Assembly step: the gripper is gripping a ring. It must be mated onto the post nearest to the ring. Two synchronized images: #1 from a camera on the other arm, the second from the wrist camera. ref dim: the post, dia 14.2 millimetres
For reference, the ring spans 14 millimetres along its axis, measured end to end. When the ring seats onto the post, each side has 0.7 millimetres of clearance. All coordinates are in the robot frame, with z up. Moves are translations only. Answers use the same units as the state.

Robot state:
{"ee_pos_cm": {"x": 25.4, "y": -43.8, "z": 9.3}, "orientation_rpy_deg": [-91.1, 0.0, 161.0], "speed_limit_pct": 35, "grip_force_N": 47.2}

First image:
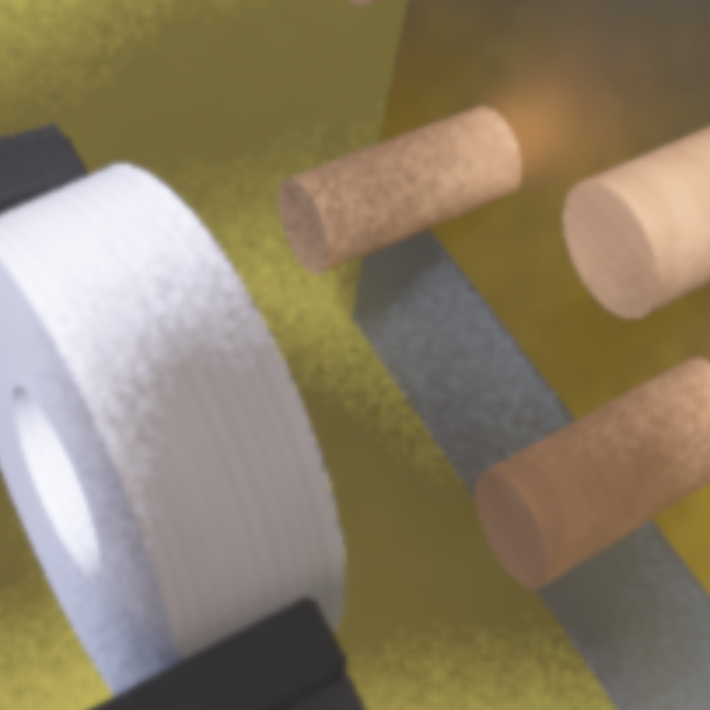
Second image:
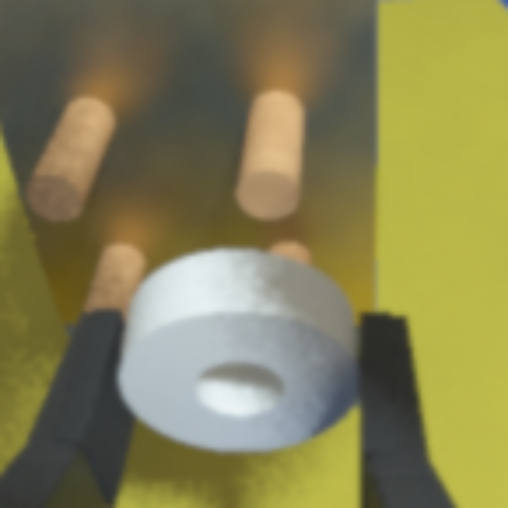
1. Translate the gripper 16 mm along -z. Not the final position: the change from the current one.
{"x": 0.0, "y": 0.0, "z": -1.6}
